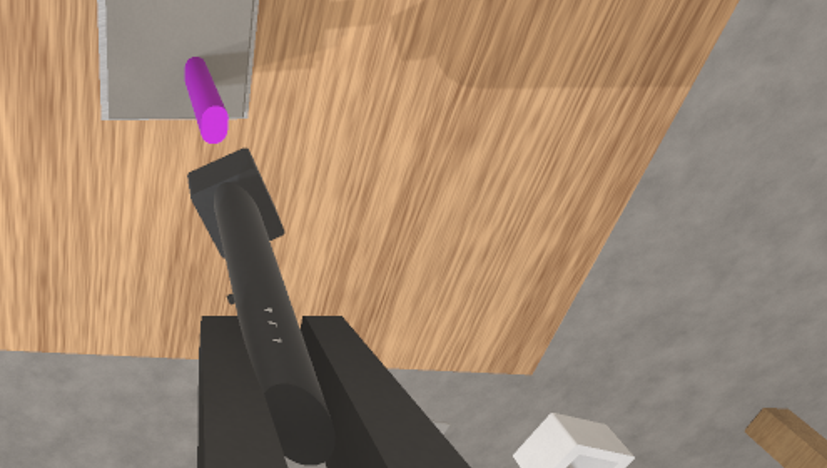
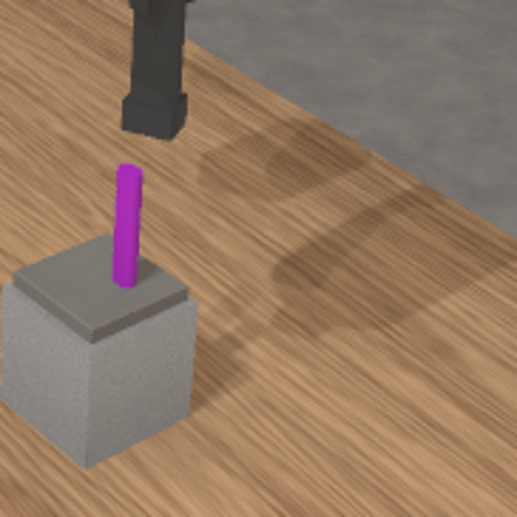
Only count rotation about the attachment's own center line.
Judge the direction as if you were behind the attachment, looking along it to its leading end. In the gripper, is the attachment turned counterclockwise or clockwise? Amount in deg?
Counterclockwise, 27°
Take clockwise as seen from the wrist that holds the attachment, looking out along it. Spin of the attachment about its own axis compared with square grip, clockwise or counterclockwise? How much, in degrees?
Counterclockwise, 27°
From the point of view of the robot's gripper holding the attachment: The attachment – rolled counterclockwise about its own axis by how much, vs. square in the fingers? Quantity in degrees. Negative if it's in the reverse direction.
+27
